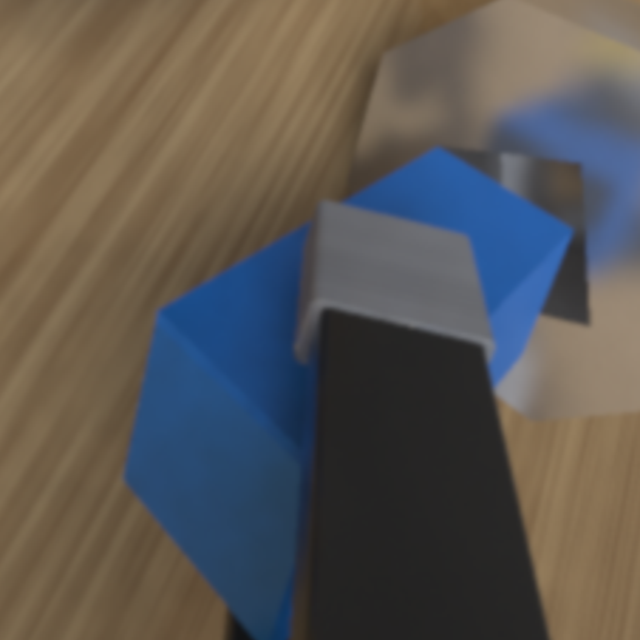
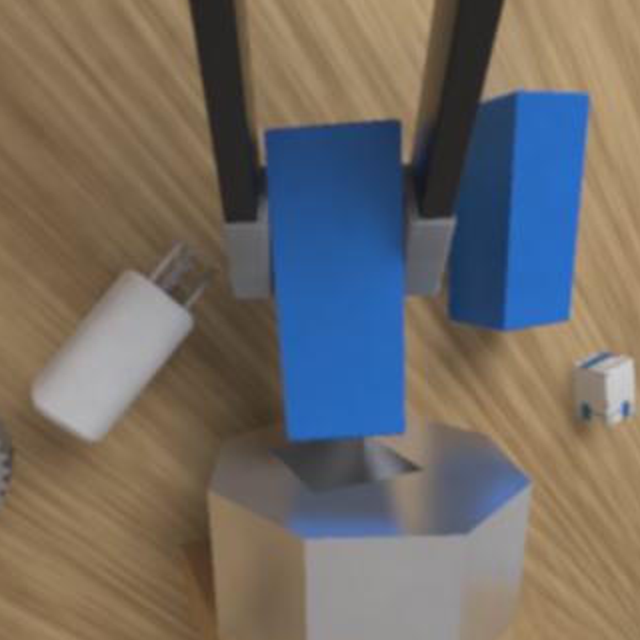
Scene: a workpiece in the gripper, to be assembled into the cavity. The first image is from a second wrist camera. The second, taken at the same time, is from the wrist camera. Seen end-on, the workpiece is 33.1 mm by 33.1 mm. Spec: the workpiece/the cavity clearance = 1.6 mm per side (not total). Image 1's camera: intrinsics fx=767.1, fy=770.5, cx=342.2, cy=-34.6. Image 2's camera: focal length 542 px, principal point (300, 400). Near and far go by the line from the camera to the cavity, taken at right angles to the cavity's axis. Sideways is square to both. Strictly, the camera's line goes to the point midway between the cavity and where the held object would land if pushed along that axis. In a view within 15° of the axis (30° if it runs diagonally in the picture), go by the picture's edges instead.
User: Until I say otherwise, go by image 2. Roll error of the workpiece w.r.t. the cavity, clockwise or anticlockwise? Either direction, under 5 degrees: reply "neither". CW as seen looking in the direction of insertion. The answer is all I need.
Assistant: clockwise

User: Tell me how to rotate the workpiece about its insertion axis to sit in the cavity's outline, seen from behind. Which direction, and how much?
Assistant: Counterclockwise, 24 degrees

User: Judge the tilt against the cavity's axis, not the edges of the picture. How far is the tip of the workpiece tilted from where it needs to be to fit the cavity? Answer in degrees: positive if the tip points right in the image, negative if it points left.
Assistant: +3°

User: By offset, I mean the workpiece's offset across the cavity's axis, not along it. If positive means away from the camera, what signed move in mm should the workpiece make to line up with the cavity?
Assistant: -1 mm

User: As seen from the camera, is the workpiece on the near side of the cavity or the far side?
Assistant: far

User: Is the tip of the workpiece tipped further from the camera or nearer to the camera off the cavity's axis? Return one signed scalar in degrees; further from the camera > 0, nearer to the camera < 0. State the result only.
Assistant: 0

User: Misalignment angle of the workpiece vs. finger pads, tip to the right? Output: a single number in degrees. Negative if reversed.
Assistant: 3
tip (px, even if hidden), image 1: (481, 246)
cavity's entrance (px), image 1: (509, 231)
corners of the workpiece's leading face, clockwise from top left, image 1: (442, 150), (569, 228), (521, 346), (405, 262)
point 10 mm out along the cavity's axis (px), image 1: (490, 246)
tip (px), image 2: (343, 419)
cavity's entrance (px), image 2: (342, 458)
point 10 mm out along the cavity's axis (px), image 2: (342, 429)
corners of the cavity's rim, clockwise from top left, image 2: (268, 448), (364, 431), (424, 470), (314, 494)
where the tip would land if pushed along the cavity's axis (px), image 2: (343, 457)
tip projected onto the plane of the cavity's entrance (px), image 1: (505, 227)
